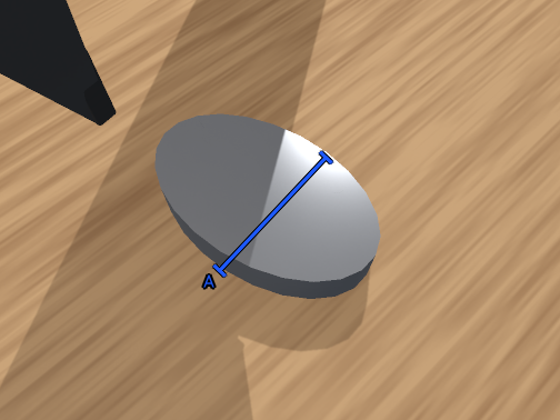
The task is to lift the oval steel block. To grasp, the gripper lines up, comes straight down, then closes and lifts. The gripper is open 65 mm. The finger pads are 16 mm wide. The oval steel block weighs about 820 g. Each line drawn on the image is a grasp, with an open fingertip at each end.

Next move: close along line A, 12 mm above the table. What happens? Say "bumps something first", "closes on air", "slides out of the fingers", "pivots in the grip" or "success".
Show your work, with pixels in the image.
Open fingertips: (219, 270) and (325, 157)
Way in: clear.
The fingers overlap it by 12 mm from their tips.
Width at the pads: 58 mm
Once gripped, the pads press on it head-on.
Weight: about 820 g
Center of mass: (263, 202), 6 mm horizontally from the middle of where it's gripped
The pads can hold that.
Answer: success
